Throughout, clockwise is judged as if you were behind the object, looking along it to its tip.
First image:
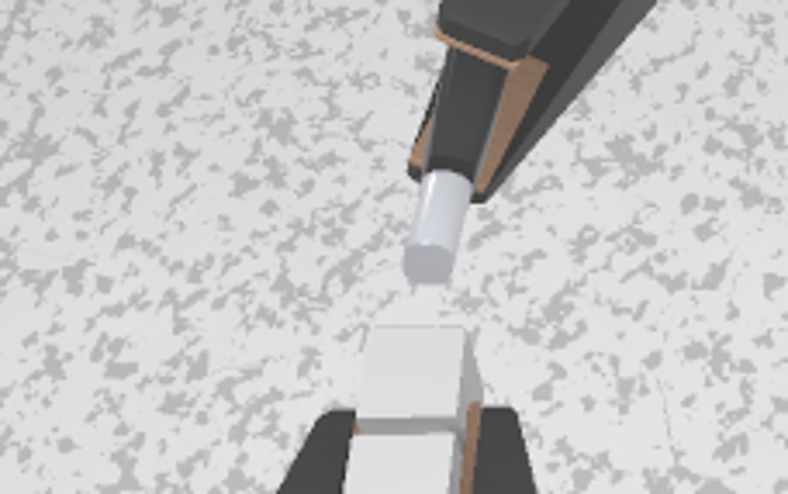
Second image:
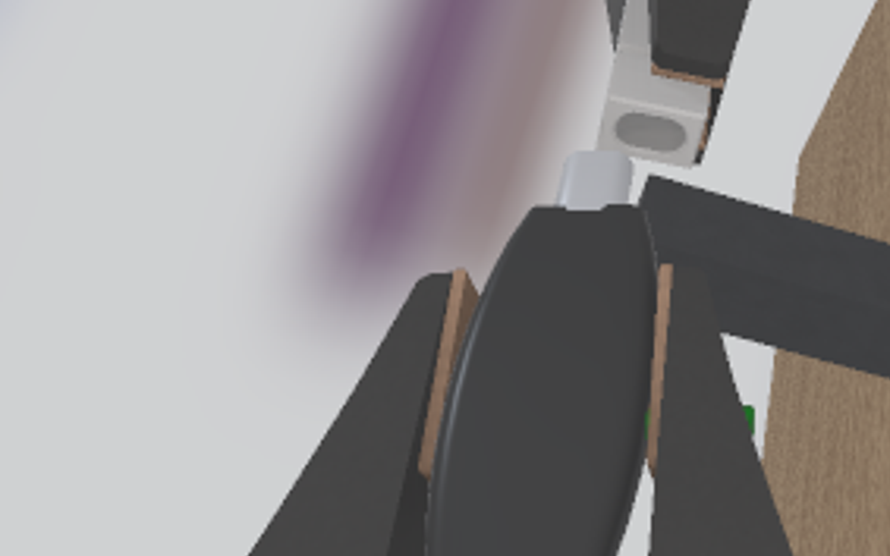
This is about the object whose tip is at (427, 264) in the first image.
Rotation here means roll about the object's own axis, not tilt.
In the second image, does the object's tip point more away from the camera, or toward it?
away
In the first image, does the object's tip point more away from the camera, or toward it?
toward
